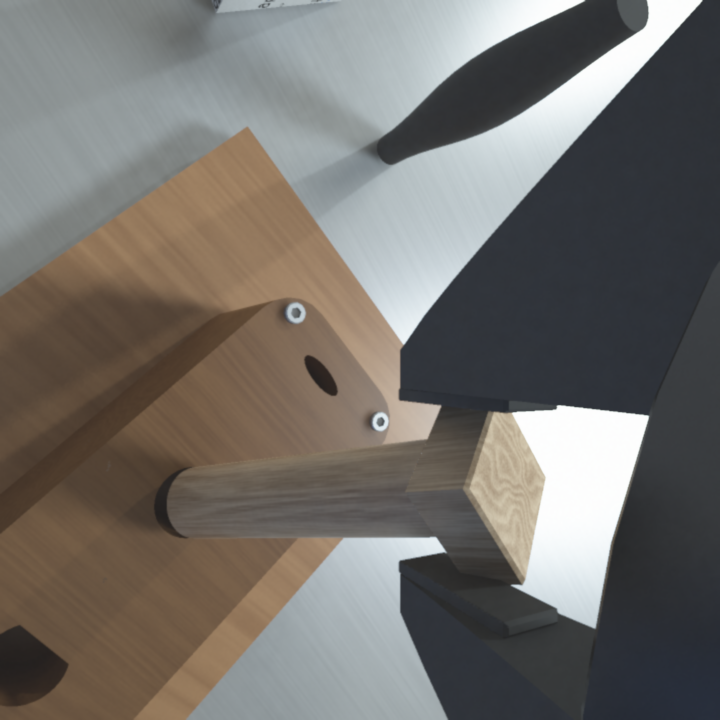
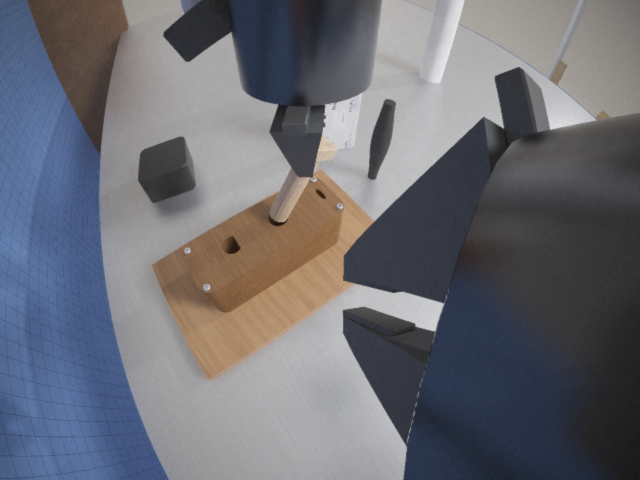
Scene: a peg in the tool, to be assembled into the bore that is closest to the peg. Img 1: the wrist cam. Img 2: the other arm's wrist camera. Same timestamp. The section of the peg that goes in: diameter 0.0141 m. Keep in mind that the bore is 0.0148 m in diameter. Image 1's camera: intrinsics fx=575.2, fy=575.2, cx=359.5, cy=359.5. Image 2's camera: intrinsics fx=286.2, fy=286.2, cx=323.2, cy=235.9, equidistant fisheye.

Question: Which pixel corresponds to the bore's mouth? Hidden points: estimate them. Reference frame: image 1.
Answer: [191, 502]
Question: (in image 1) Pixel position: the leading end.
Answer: [197, 502]
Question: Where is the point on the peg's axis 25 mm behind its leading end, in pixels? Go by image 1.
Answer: [283, 496]
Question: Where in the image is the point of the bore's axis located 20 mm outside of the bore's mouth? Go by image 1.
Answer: [217, 526]
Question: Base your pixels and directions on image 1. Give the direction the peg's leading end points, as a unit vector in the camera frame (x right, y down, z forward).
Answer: [-0.78, 0.19, 0.59]
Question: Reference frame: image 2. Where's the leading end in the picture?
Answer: [278, 214]
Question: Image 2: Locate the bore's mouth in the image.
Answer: [278, 218]
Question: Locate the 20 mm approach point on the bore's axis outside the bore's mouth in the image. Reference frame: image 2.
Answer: [275, 201]
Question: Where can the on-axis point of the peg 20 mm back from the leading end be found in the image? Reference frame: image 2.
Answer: [288, 195]
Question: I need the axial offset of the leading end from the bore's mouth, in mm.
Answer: 3.2
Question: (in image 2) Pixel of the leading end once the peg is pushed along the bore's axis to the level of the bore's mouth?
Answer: [278, 217]
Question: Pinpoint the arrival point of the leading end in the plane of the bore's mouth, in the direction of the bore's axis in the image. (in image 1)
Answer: [193, 498]
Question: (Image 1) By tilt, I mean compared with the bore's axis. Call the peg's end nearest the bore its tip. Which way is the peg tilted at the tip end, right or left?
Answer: Left
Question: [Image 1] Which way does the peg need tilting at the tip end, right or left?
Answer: Right
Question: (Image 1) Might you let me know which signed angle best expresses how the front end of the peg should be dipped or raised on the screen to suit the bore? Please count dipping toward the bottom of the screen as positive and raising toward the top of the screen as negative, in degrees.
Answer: -11°
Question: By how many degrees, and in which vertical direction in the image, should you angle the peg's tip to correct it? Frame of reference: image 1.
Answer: 11° up
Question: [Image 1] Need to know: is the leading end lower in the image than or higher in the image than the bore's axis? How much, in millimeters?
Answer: 0.7 mm higher
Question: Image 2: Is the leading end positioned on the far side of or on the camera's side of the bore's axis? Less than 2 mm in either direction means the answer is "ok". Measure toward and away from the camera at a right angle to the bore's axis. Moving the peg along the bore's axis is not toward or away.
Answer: ok
